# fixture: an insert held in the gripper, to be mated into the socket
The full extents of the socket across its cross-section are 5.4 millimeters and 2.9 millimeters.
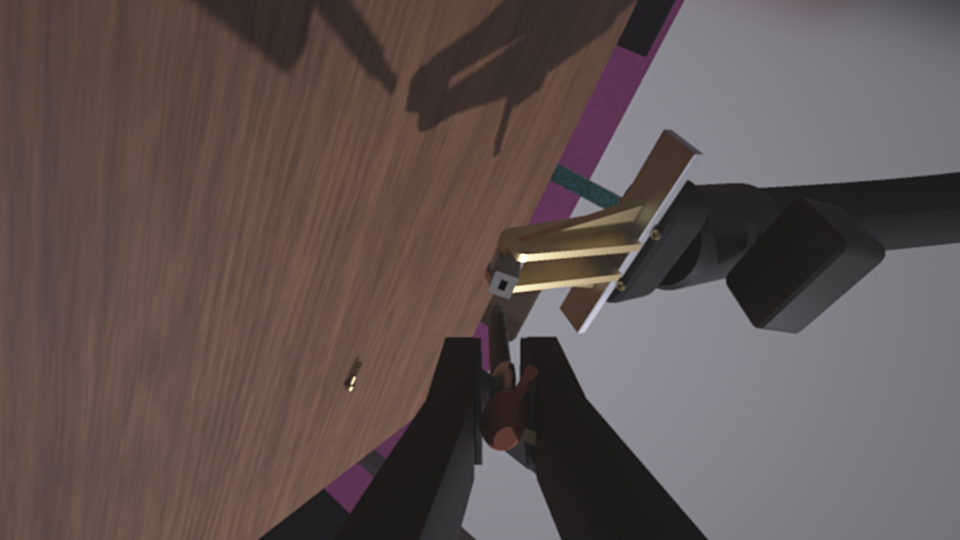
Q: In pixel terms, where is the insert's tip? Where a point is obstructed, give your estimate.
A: [495, 309]
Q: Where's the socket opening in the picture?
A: [502, 285]
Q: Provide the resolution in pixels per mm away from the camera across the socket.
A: 1.9
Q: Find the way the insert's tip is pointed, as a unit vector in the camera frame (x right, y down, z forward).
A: [0.00, -0.32, 0.95]
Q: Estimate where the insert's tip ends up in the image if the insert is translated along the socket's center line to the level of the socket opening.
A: [500, 287]
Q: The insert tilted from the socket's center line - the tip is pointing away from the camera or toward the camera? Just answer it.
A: away
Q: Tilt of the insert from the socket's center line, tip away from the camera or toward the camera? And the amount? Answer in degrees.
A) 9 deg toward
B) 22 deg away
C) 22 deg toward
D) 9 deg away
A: B
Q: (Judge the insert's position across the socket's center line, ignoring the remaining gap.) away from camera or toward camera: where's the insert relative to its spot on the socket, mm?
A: away from camera, 1.3 mm
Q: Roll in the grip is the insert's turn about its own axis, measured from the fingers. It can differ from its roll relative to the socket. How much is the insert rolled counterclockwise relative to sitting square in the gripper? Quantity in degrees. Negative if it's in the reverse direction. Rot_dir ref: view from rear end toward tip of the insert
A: -26
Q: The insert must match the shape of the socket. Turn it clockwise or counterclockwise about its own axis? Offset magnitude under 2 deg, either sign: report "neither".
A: counterclockwise
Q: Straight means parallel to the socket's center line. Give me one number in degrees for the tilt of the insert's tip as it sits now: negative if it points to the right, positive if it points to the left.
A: +7°
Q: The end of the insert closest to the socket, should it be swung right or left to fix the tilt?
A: It should be swung right.
